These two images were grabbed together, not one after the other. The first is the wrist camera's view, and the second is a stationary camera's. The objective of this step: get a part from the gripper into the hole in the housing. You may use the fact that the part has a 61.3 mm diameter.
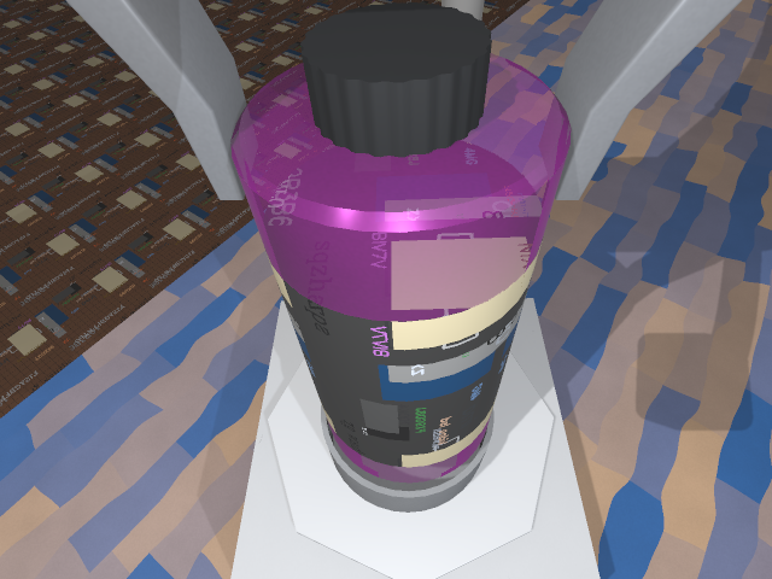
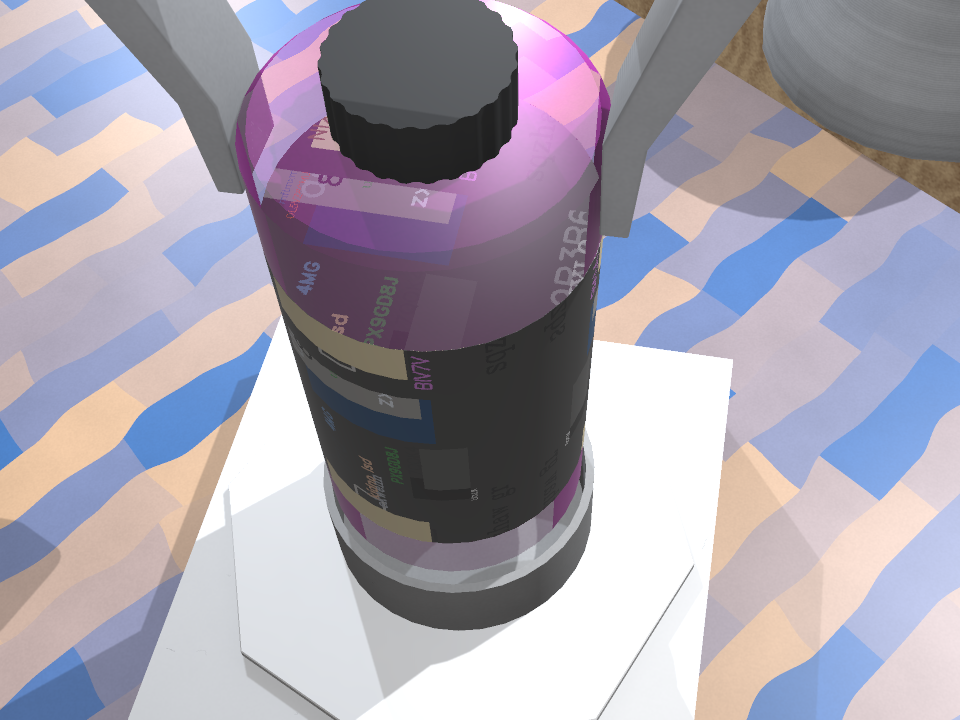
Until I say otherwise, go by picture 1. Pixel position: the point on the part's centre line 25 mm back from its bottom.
[406, 368]

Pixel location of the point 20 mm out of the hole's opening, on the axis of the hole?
[407, 382]

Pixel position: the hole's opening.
[406, 405]

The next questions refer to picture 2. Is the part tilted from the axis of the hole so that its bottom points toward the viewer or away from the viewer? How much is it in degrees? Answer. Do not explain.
2° away

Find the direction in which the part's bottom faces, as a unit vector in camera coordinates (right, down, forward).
[0.03, 0.54, 0.84]

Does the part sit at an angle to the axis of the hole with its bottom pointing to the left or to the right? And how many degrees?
1° left

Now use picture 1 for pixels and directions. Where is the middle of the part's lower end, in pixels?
[407, 401]

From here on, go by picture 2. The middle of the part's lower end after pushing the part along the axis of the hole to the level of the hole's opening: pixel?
[457, 465]

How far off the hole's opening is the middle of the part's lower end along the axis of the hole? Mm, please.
4.2 mm

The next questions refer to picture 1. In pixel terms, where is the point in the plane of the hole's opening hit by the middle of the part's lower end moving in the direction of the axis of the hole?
[407, 406]

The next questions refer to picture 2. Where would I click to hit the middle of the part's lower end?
[456, 457]

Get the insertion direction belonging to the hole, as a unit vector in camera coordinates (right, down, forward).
[0.05, 0.57, 0.82]

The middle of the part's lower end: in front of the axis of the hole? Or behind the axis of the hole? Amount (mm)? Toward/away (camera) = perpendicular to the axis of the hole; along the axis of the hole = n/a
0.2 mm behind

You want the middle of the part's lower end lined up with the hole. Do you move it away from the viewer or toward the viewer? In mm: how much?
0.2 mm toward

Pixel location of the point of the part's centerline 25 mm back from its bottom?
[451, 405]

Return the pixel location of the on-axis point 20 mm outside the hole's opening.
[453, 423]

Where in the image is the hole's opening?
[458, 466]

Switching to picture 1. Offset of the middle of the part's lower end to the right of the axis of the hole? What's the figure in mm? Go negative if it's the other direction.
+0.4

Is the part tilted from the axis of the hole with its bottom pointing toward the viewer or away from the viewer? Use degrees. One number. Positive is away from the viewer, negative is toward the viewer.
-2

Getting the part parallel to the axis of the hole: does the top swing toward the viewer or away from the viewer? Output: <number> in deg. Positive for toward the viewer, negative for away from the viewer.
+2
